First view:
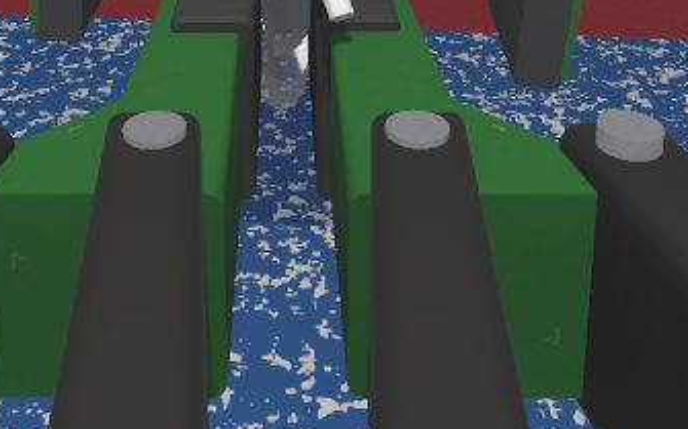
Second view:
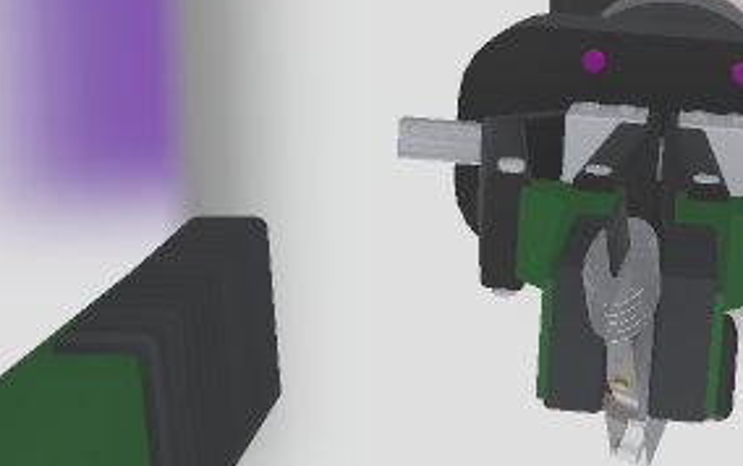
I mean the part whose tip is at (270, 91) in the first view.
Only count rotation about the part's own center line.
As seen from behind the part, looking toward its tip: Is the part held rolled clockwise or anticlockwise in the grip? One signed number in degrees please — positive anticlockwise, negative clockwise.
+17
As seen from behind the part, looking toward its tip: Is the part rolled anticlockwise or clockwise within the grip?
Anticlockwise
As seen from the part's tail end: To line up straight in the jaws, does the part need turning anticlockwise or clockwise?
Clockwise
